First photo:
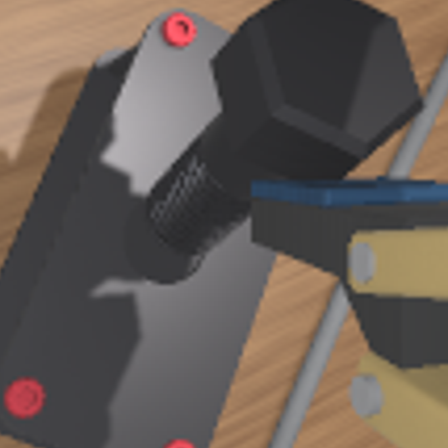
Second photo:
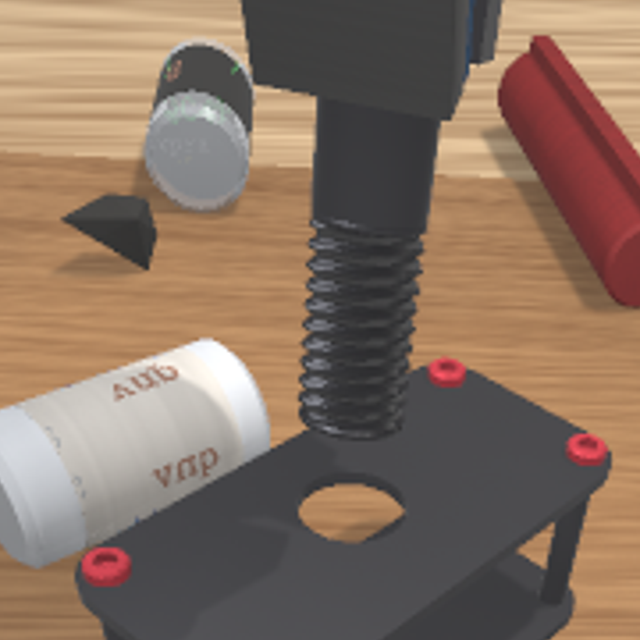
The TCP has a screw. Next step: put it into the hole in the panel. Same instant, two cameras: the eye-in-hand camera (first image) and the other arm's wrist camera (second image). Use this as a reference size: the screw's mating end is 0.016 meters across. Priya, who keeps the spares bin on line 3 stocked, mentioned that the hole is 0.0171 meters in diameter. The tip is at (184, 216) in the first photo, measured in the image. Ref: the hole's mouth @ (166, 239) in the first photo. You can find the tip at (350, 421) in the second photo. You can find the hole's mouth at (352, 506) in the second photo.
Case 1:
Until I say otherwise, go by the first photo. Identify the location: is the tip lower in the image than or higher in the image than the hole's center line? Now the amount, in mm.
Higher, 3 mm
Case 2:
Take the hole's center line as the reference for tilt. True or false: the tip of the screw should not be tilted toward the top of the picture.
False
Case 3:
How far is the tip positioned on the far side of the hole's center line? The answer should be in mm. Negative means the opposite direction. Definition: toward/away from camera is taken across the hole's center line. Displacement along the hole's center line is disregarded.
-1
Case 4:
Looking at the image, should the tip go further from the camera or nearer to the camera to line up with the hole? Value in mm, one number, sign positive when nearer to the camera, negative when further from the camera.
-1
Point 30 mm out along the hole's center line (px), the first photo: (234, 222)
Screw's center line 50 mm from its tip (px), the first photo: (308, 92)
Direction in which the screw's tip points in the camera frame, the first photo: [-0.45, 0.43, 0.79]
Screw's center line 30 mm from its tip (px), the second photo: (371, 195)
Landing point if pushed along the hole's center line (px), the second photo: (348, 492)
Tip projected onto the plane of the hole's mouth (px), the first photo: (157, 224)
